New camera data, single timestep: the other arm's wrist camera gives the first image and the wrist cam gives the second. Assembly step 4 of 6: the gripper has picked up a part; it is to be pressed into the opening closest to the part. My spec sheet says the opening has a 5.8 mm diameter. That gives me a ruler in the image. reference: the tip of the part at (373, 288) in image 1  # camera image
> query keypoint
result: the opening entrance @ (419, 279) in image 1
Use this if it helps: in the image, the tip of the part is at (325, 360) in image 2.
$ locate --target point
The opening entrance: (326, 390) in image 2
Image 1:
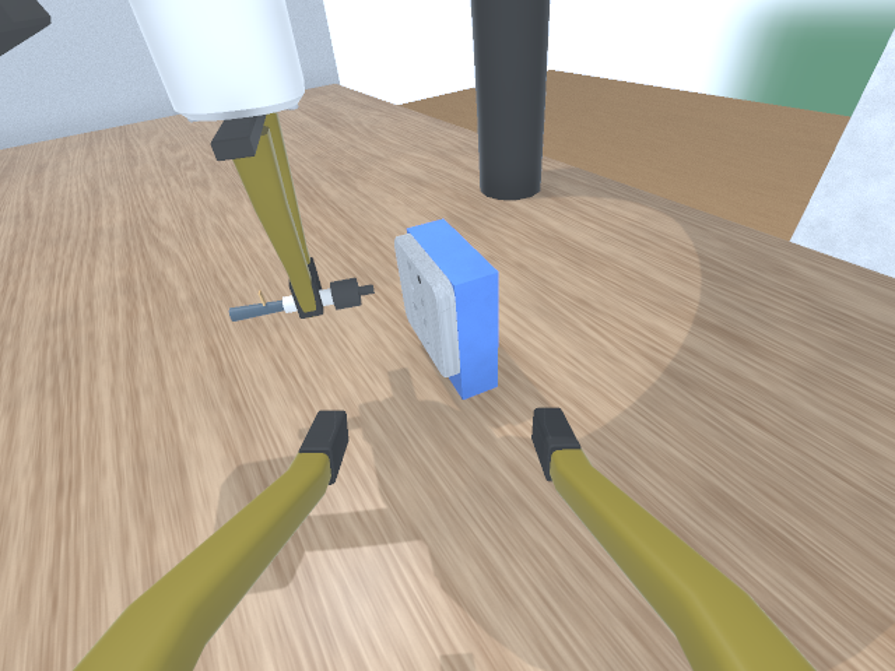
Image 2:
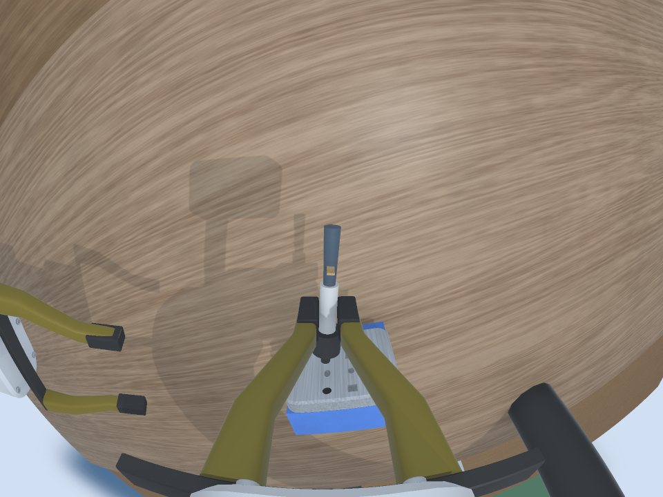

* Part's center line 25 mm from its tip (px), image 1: (329, 296)
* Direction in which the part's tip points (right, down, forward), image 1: [0.98, -0.19, 0.10]
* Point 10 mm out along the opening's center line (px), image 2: (324, 380)
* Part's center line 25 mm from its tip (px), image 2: (327, 325)
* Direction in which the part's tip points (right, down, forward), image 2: [-0.05, 0.94, 0.33]
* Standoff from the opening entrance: 26 mm
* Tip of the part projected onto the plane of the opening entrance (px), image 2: (332, 390)
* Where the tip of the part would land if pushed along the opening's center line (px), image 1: (416, 275)

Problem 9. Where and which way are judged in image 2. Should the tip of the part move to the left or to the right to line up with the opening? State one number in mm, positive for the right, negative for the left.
-3

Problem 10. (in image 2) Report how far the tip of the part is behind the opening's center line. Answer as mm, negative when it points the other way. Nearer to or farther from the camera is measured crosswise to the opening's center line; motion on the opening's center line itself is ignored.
-1
